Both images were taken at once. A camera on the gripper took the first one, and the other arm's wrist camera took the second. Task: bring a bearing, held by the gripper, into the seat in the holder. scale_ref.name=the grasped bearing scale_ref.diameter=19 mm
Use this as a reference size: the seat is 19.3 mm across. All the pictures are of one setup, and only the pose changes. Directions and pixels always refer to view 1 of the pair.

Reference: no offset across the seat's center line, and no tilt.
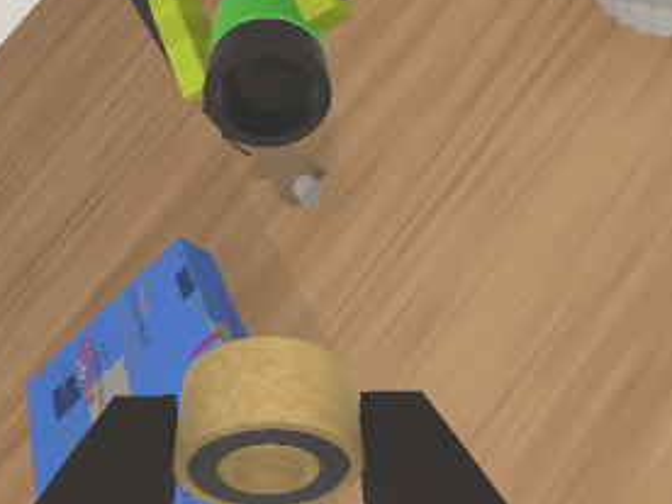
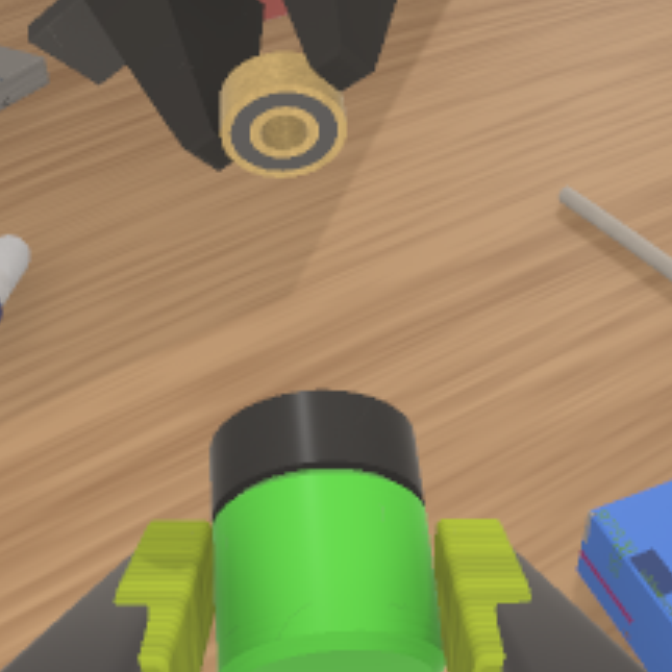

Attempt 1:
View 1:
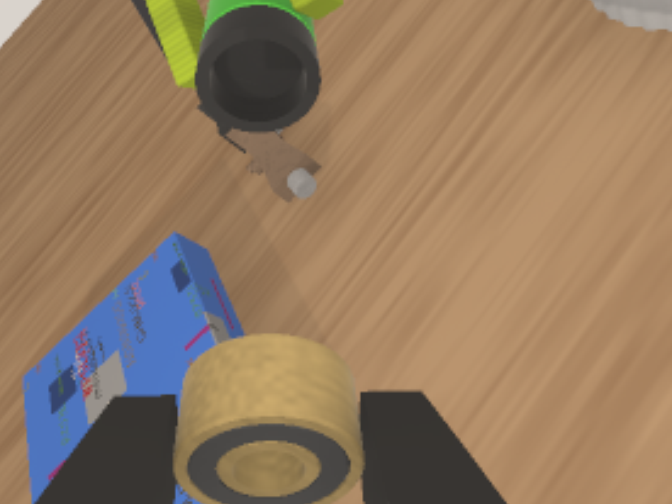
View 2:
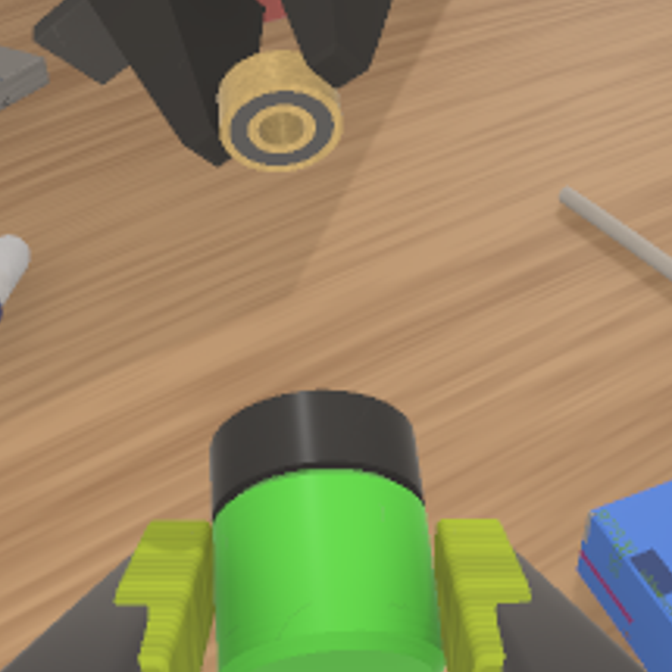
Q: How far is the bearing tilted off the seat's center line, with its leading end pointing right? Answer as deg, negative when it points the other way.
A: 0

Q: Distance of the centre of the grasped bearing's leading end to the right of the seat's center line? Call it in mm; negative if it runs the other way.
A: 1.9

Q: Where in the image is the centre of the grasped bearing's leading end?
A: (268, 389)

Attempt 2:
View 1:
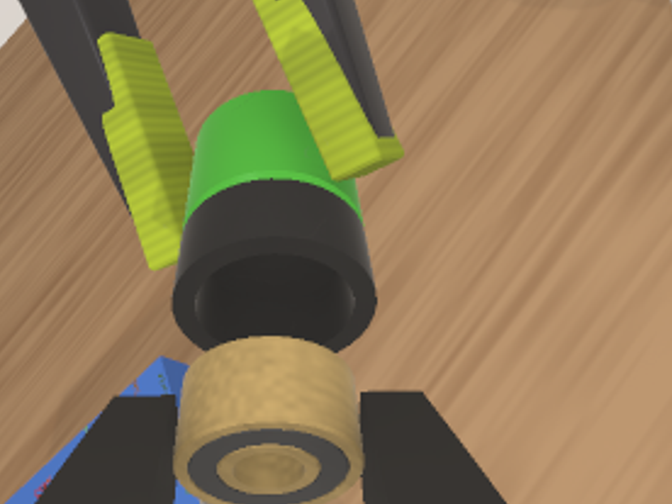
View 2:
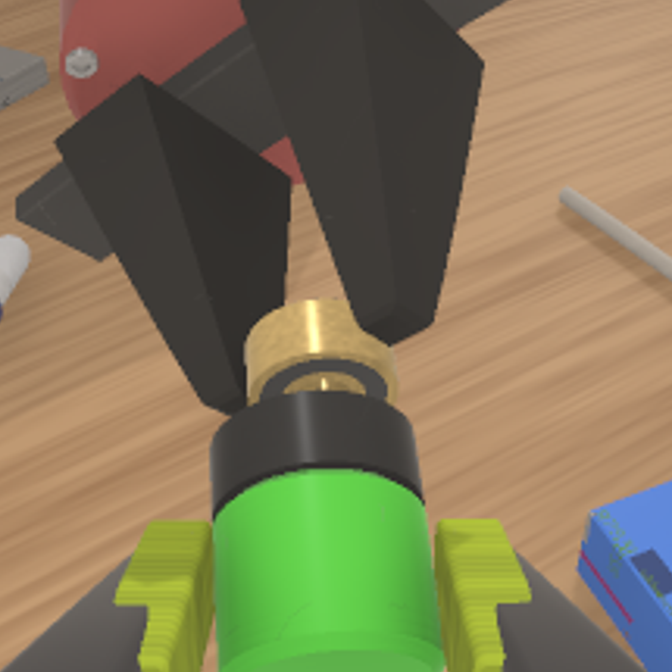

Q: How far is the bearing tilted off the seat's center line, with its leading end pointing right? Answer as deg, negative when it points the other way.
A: 0

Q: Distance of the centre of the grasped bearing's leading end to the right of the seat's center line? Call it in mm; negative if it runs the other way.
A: -0.8

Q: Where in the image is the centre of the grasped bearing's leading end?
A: (268, 388)

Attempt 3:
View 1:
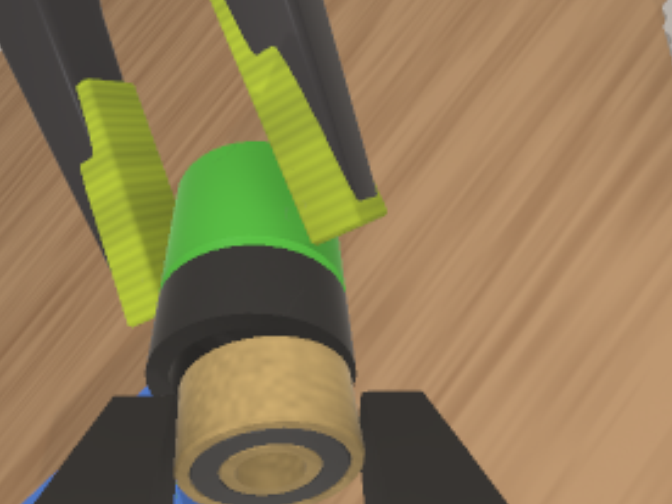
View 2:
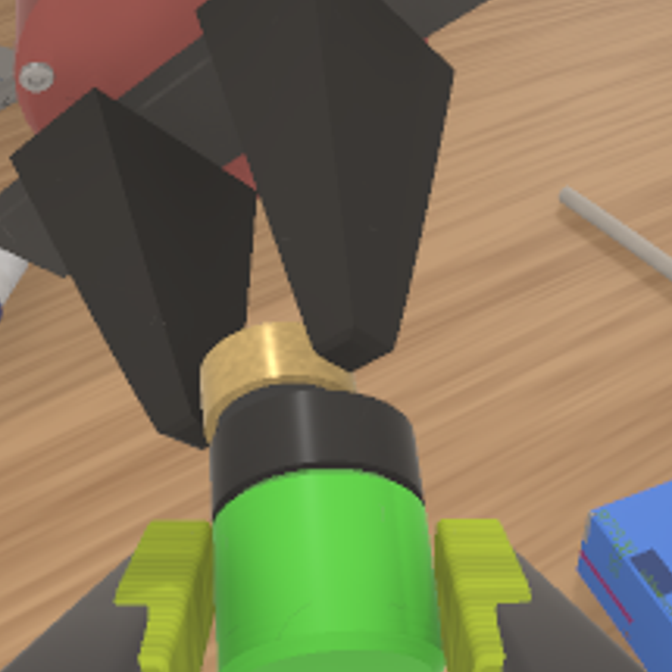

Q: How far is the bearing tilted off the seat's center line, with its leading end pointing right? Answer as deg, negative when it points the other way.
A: -4

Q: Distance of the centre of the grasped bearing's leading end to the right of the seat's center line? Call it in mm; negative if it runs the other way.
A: 1.7

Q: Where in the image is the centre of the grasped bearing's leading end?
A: (265, 388)
